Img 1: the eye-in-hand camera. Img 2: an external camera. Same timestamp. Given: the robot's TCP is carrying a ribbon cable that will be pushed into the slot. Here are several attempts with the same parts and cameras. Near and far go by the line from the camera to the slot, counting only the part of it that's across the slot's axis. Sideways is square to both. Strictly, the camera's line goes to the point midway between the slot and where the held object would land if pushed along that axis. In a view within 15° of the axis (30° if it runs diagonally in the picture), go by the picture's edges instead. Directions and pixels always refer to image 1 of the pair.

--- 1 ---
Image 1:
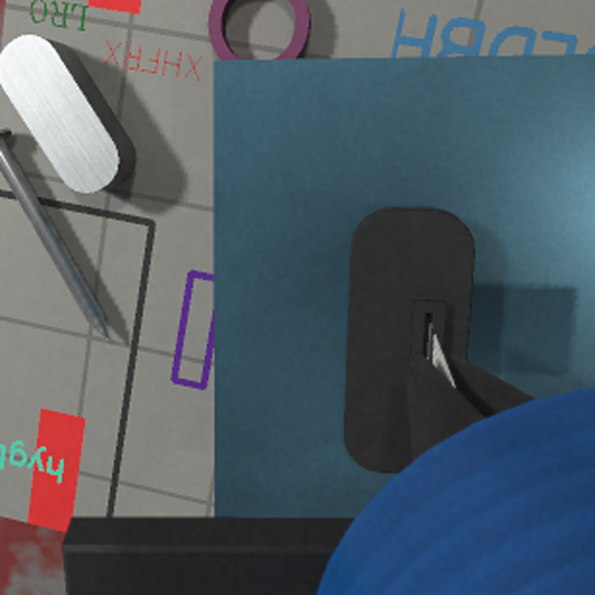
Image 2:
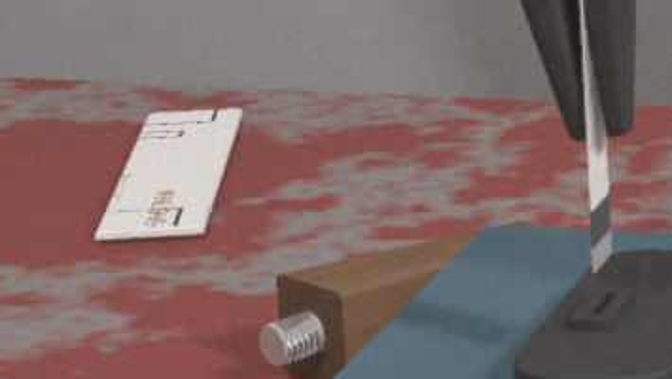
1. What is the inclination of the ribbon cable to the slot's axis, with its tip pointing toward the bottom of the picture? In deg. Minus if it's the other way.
0
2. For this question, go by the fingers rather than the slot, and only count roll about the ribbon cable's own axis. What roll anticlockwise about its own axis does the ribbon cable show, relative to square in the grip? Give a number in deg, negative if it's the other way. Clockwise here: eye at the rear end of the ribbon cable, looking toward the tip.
0
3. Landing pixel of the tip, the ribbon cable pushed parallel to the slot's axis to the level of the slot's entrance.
[426, 337]
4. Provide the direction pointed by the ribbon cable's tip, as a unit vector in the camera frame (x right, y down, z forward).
[0.17, -0.23, 0.96]

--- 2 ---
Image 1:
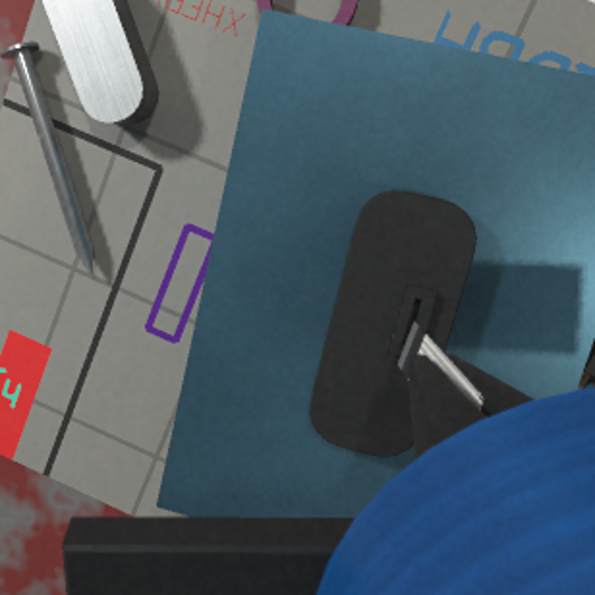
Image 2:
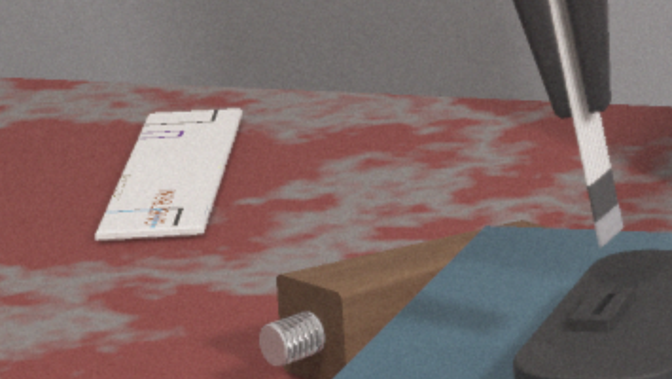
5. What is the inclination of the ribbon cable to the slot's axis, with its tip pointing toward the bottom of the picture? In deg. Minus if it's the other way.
-2
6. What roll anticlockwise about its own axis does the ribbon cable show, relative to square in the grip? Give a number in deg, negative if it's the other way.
-18
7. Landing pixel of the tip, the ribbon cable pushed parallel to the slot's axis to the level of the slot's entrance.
[404, 333]
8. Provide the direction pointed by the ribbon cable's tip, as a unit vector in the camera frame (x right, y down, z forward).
[0.02, -0.25, 0.97]

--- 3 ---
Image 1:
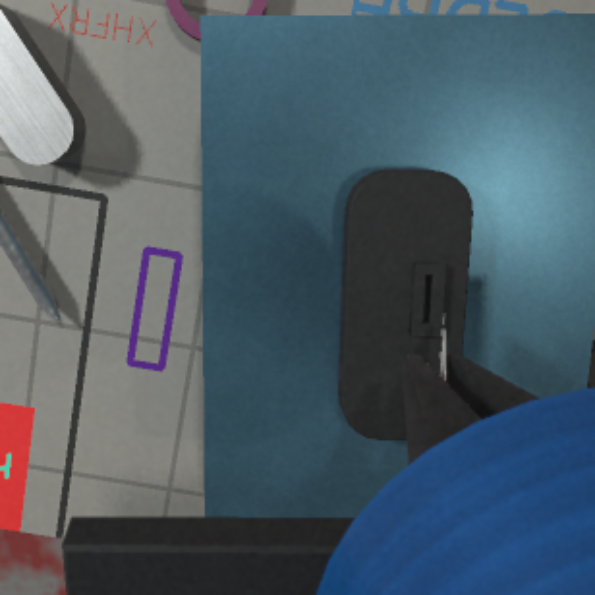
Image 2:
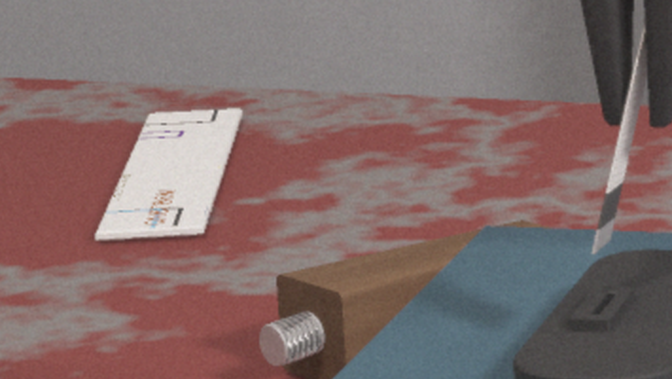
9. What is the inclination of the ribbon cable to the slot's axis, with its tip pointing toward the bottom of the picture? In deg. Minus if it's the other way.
-6
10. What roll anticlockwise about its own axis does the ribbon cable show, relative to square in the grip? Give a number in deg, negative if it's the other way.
1
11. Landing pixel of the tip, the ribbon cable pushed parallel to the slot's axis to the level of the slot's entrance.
[434, 326]
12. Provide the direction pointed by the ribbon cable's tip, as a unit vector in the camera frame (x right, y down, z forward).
[0.25, -0.33, 0.91]

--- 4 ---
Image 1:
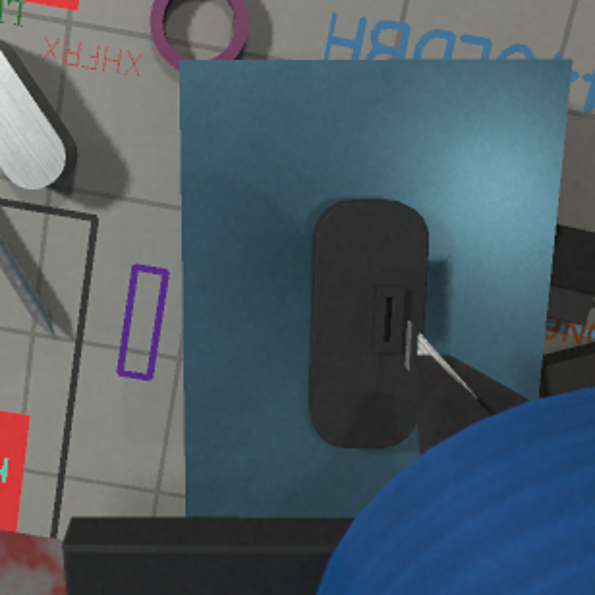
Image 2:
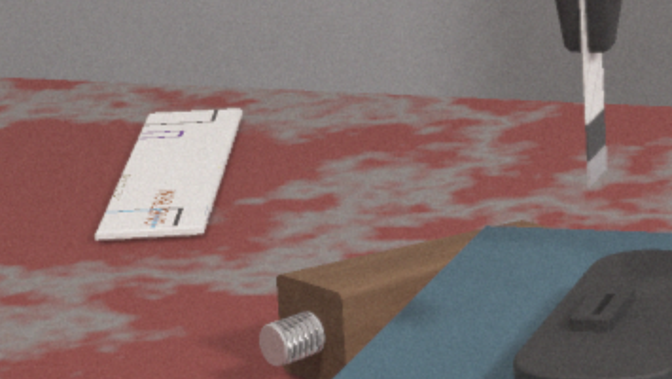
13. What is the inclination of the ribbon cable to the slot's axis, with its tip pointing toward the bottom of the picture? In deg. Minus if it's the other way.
0
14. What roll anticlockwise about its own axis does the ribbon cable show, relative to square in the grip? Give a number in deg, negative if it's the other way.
0
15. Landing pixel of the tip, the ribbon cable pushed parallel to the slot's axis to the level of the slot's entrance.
[388, 320]
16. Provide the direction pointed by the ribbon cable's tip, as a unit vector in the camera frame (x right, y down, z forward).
[0.02, -0.25, 0.97]

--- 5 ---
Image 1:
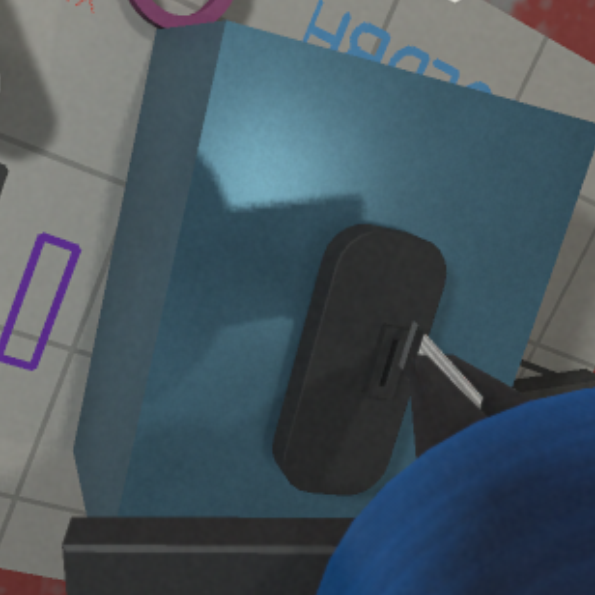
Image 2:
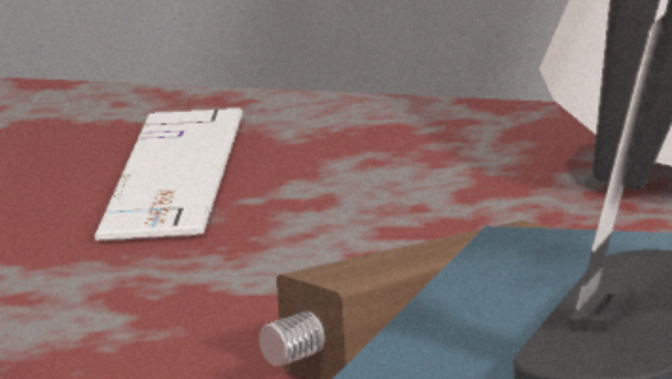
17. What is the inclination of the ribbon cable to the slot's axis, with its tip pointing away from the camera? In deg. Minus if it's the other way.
16
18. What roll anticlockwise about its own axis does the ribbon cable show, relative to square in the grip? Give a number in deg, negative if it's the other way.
-14
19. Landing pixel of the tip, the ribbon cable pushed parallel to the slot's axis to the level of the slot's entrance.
[401, 339]
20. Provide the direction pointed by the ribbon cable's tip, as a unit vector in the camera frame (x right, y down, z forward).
[0.02, -0.25, 0.97]

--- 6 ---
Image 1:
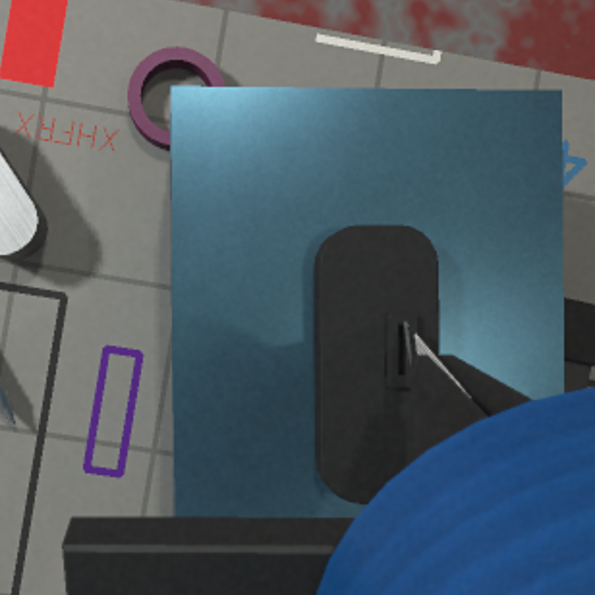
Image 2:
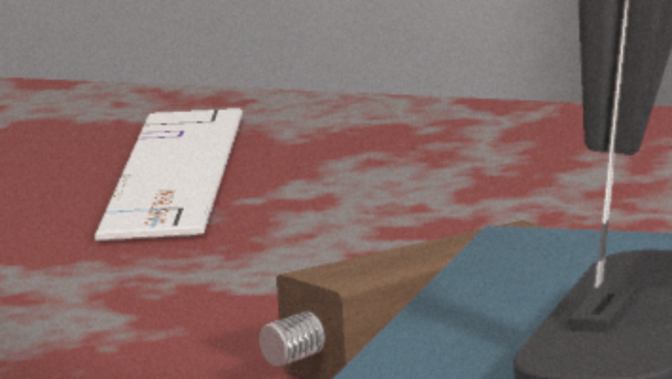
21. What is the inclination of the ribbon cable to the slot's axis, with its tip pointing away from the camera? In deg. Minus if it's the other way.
3
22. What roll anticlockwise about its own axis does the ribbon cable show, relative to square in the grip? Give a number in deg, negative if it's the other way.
11
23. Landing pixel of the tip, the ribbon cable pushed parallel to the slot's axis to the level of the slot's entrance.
[402, 343]
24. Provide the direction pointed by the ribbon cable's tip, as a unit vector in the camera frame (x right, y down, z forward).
[0.02, -0.25, 0.97]
